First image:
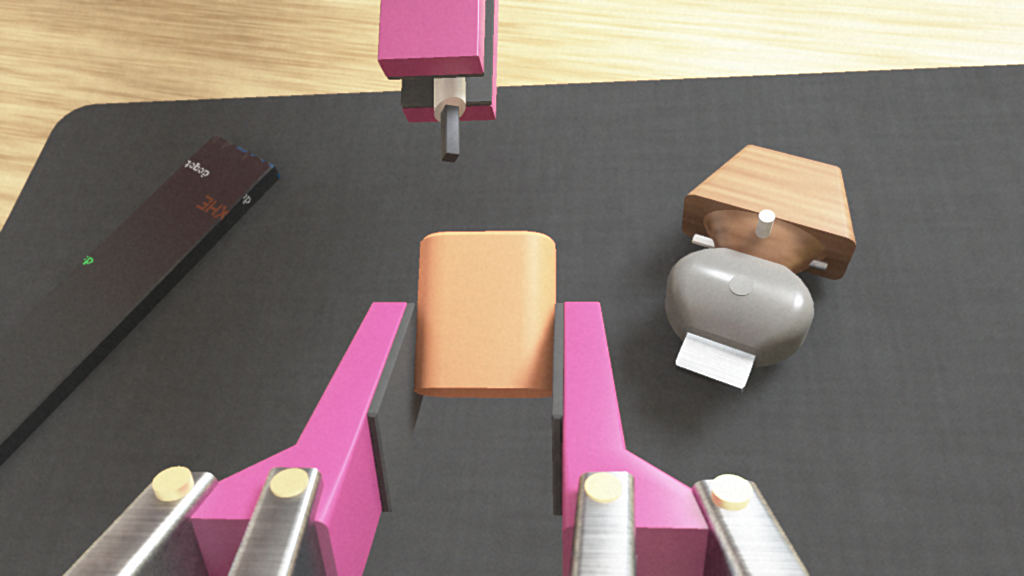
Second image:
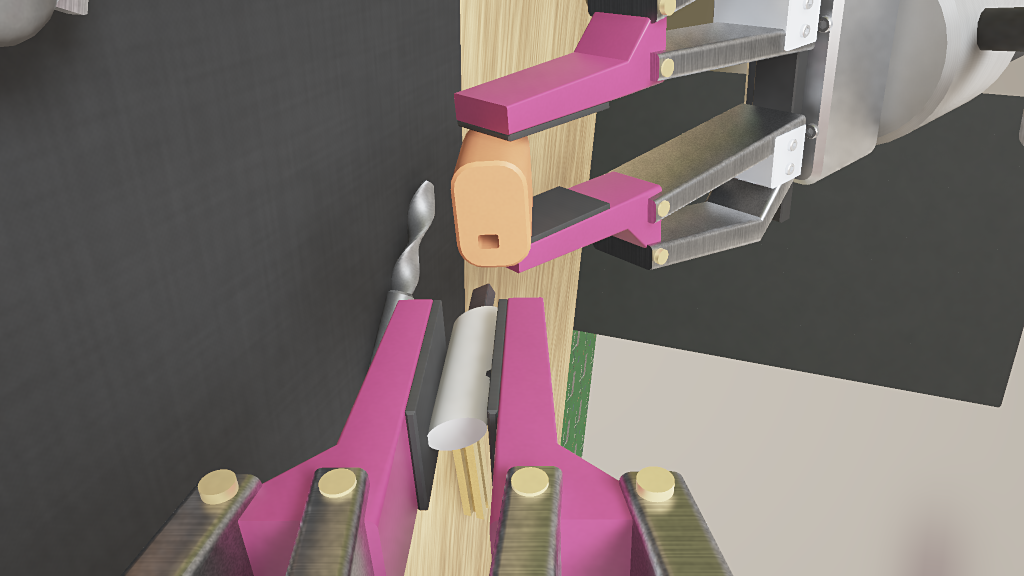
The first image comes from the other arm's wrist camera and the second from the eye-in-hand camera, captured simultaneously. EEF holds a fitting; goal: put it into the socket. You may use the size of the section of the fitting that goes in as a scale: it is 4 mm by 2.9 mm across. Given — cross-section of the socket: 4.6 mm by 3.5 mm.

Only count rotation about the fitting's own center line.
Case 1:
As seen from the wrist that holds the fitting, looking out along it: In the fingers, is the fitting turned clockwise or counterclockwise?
counterclockwise
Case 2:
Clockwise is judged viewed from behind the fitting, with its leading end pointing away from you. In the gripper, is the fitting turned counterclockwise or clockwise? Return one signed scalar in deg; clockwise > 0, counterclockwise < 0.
-25
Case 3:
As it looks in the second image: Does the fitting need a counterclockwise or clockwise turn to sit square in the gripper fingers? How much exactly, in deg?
clockwise, 25°
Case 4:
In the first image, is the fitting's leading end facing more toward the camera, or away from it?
toward
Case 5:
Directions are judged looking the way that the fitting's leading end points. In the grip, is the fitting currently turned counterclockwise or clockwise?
counterclockwise
